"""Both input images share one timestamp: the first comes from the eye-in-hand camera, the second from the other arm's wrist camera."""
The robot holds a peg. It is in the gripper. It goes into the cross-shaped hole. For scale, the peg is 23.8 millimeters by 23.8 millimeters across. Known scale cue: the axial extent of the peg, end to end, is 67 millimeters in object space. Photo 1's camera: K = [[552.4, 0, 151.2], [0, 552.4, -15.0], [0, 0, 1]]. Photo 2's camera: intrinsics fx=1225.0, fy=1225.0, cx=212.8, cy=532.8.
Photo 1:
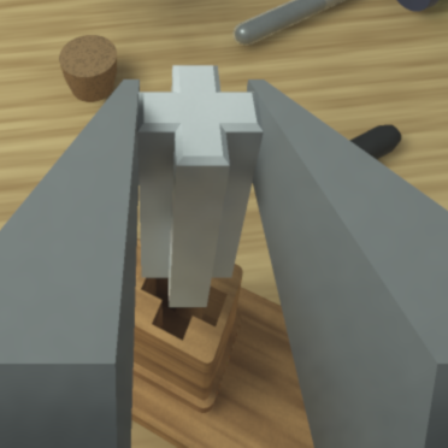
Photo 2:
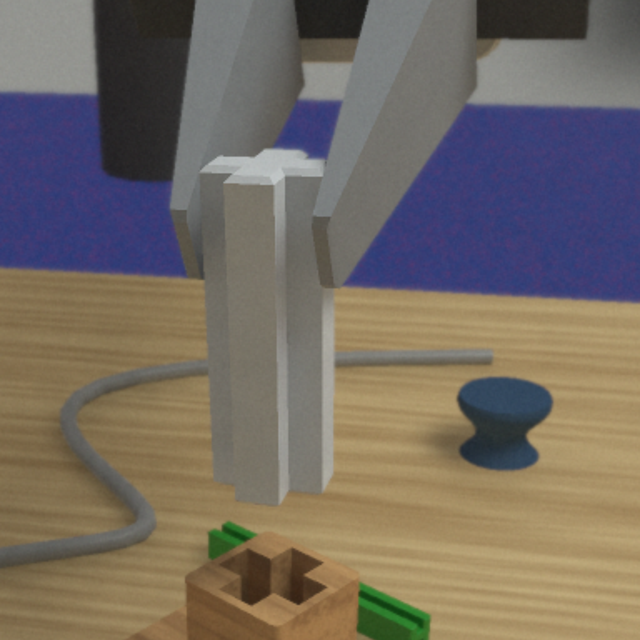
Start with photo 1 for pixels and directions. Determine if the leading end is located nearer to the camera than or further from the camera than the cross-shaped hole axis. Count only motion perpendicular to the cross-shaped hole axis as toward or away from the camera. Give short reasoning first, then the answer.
Photo 1: leading end at (185, 261), cross-shaped hole at (183, 291)
Photo 2: leading end at (273, 482), cross-shaped hole at (272, 575)
Let g be the gap along the axis, d the offset away from photo 1's camera, and s the offset to the right in photo 1
s ≈ 0.3 mm
In photo 1 it looks 7.3 mm out along the axis: 0.37 g + 0.93 d = 7.3
In photo 2 it looks 20.0 mm out along the axis: 0.84 g - 0.51 d + 0.18 s = 20.0
Solving: g = 23.0 mm, d = -1.3 mm
So: nearer
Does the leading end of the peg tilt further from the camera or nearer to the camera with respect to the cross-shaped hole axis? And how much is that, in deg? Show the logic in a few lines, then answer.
If it were straight, the peg would be seen about 24° from end-on
It's seen about 24° from end-on
Its top leans 24 - 24 = 0°
So: 0°
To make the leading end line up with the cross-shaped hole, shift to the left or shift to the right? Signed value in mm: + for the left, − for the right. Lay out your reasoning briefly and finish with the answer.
Leading end at (185, 261), cross-shaped hole at (183, 291)
Gap along the axis ≈ 22.9 mm
Pushed straight in, it lands at (184, 296)
Its miss has a component of 1.1 px to the right
Scale that way ≈ 3.34 px/mm
Offset = 1.1 / 3.34 = 0.3 mm
So: 0.3
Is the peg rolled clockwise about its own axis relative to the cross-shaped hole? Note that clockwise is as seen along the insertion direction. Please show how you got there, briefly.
Across its leading end, its midline runs from (146, 261) to (224, 261)
Matched to the cross-shaped hole, that would run from (150, 244) to (222, 279)
So it's rolled about 26° anticlockwise
So: no
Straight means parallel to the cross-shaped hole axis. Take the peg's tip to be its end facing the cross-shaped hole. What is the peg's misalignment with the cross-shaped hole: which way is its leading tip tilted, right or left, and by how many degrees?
Left, 2 degrees
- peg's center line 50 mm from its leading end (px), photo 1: (194, 157)
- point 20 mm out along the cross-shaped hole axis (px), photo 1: (184, 261)
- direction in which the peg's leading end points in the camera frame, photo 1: [0.00, 0.77, 0.64]
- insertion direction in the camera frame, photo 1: [0.03, 0.77, 0.63]
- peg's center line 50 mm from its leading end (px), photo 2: (269, 253)
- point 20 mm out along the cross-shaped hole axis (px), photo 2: (272, 497)
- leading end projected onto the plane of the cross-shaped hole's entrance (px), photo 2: (272, 572)
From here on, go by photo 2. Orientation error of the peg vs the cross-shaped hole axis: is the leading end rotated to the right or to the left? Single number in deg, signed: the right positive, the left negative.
1
